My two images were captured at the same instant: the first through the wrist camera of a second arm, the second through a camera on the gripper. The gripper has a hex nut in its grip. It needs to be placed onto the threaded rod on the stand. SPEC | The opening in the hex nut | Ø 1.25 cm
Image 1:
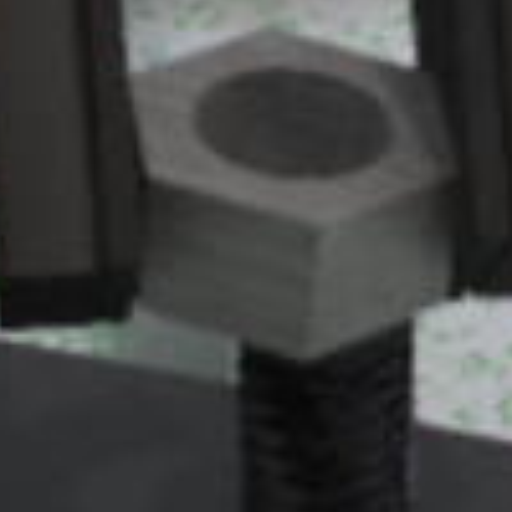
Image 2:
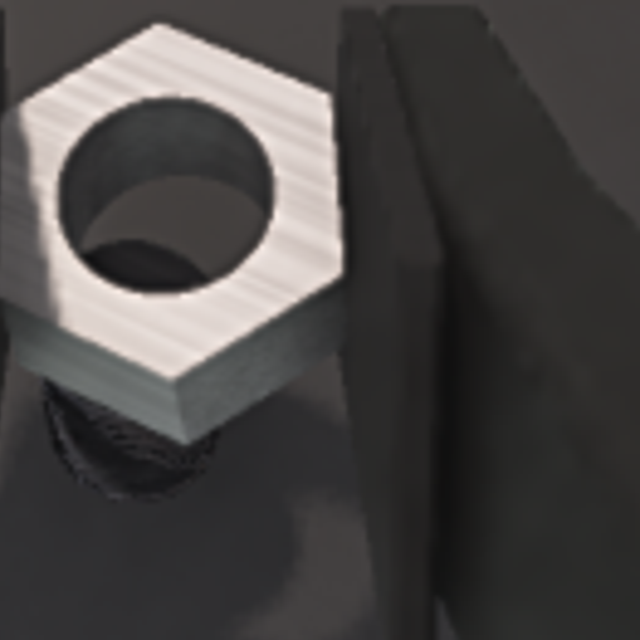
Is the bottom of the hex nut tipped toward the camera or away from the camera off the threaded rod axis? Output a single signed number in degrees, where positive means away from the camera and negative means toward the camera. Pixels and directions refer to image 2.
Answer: -5
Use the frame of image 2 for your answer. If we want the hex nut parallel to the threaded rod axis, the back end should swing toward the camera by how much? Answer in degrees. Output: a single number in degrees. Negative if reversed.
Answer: +5
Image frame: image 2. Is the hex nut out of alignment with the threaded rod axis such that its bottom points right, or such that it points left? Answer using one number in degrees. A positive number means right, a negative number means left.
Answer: +5
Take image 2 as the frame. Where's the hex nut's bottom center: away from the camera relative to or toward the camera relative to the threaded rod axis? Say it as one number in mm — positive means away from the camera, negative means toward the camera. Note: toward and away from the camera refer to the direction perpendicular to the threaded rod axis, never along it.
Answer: +1.7
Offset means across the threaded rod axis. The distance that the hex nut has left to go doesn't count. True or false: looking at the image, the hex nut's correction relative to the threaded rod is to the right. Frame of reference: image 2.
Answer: False
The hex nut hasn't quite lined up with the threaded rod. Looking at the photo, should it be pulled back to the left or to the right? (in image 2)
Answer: It should be pulled back to the left.
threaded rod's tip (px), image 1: (325, 313)
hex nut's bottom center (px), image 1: (280, 257)
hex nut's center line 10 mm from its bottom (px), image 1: (293, 125)
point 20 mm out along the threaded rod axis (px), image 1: (323, 35)
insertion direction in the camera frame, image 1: [0.02, 0.84, 0.53]
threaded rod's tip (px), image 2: (130, 326)
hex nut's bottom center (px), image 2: (180, 269)
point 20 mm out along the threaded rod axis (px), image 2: (124, 210)
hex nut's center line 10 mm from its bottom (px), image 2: (165, 195)
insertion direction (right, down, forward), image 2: [0.02, 0.45, 0.89]
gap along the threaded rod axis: 5.4 mm
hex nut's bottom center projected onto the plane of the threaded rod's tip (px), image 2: (180, 299)
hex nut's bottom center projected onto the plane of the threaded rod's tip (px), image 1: (281, 330)
